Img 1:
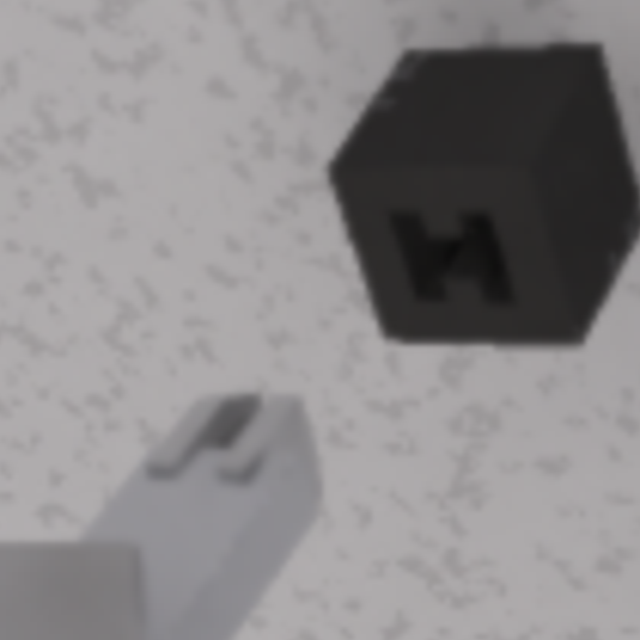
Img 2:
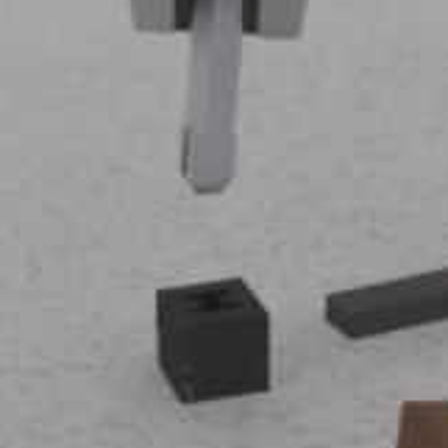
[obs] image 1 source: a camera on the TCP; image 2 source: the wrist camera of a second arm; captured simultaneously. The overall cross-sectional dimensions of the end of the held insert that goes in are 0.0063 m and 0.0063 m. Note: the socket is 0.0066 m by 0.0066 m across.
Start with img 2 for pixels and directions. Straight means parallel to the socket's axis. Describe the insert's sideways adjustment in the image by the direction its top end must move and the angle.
Left, 5°
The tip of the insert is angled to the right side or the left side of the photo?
It is angled to the left side.
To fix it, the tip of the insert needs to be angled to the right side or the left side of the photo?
It needs to be angled to the right side.
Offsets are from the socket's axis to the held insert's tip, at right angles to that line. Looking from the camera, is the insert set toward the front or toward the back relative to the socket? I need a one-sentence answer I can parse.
It is set toward the back.
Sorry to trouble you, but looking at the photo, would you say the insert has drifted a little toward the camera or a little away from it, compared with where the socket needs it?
away
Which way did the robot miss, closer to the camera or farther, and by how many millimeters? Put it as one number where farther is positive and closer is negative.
+4.3 mm
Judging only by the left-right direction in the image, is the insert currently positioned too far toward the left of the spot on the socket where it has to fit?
Yes
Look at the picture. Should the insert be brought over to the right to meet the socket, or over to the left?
right
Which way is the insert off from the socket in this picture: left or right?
left
